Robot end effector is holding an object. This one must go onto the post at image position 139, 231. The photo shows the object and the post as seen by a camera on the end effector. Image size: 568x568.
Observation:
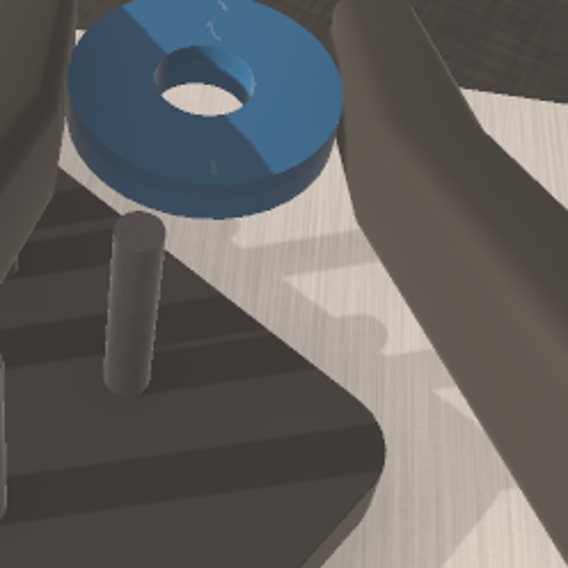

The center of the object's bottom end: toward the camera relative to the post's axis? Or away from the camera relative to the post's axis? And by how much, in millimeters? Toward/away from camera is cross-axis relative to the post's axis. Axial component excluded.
Toward, 19.6 mm
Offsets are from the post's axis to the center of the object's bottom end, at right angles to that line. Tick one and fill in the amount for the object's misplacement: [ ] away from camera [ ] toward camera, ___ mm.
Toward camera, 19.6 mm
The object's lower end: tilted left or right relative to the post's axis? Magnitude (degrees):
0 degrees
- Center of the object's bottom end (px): (199, 117)
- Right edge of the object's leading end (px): (333, 132)
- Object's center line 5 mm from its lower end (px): (204, 83)
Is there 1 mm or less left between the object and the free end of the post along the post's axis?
No
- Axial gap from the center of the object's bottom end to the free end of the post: 43.8 mm
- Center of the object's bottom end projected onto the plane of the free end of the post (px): (169, 354)
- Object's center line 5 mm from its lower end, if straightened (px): (204, 83)
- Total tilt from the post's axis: 0 degrees
